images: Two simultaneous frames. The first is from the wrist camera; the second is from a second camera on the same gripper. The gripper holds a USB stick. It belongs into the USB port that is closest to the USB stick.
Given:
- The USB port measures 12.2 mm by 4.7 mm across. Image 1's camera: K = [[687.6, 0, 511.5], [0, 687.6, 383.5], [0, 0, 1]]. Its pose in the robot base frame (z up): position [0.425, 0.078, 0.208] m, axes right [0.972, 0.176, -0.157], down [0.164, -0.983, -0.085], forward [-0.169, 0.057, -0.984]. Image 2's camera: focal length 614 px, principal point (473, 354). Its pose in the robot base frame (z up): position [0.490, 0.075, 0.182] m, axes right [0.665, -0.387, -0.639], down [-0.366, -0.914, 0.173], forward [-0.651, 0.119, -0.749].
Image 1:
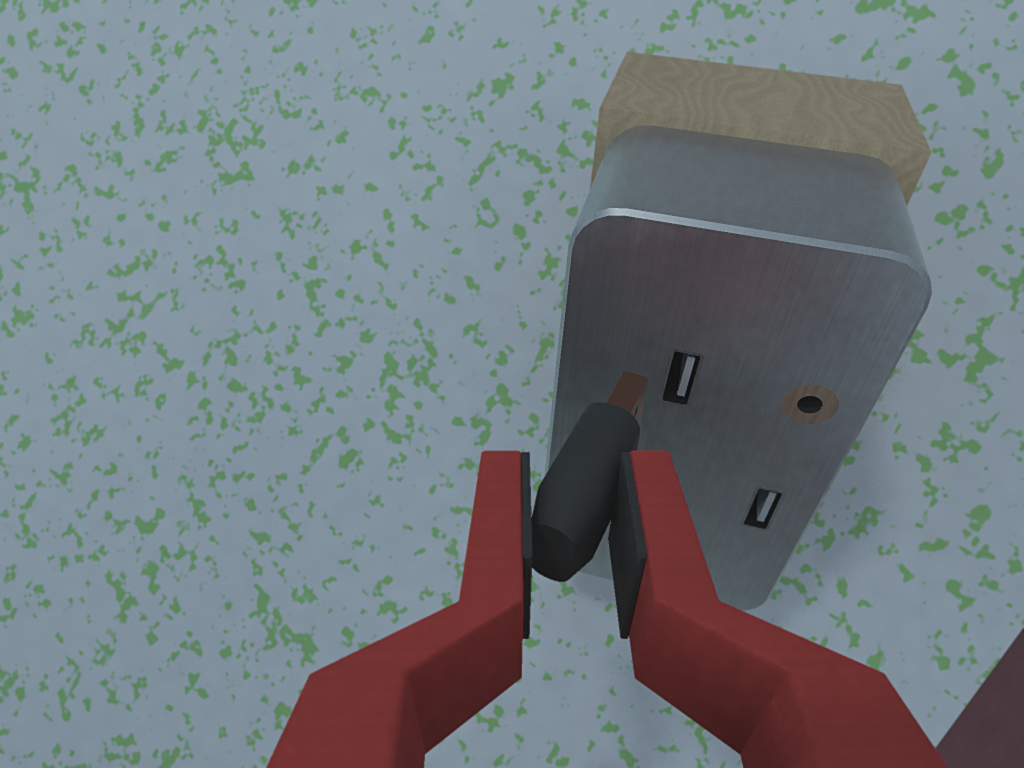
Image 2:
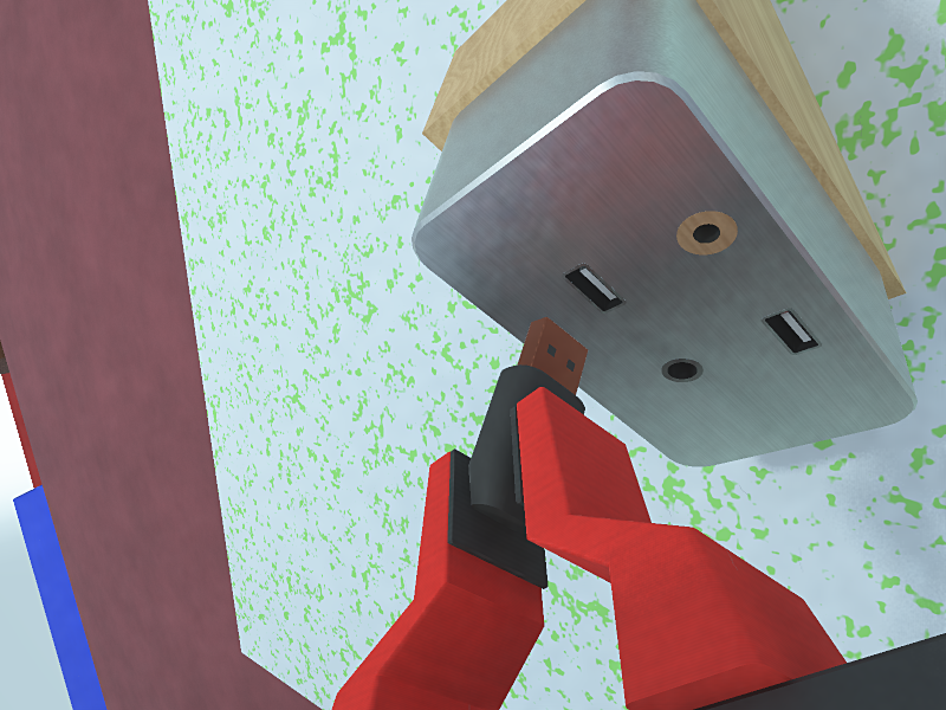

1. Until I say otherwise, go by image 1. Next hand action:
Tilt the USB stick's back end 10.8 degrees to the right, pivoting on its tip. Turn it 2.0 degrees clockwise, as seen from its back end. Move the USB stick 7.9 mm to the right. Then push it straight in.
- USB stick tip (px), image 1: (632, 398)
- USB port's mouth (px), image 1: (680, 378)
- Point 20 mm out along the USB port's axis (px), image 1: (670, 456)
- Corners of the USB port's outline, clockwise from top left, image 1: (674, 350), (700, 356), (686, 405), (661, 400)
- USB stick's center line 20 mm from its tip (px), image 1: (592, 473)
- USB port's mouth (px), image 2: (594, 289)
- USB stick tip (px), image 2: (560, 335)
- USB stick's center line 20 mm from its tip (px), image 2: (532, 427)
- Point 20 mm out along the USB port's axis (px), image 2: (586, 374)
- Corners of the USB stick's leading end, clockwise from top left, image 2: (530, 321), (547, 315), (589, 349), (572, 354)
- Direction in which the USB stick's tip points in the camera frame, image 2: [0.31, -0.83, 0.46]
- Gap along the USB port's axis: 7.4 mm
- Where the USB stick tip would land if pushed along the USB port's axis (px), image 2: (563, 306)
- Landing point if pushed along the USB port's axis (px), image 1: (637, 372)
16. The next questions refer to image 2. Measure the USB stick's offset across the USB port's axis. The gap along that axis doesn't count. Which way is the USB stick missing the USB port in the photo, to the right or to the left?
It's missing it to the left.
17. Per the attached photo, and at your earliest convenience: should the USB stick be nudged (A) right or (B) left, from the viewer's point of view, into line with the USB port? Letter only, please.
A
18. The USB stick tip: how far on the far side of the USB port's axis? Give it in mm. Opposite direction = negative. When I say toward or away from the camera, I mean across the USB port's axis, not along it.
5.8
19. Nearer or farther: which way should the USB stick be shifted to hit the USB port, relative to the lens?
Nearer
